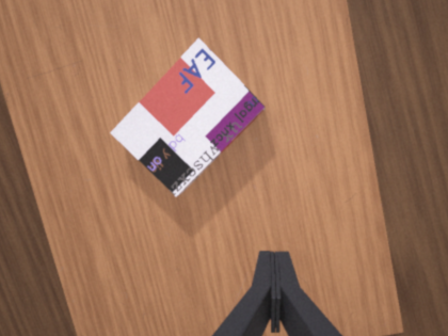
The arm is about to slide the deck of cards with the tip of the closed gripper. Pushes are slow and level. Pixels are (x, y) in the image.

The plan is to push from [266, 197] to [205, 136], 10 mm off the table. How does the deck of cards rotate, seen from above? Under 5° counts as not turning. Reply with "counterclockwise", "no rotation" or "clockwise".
no rotation
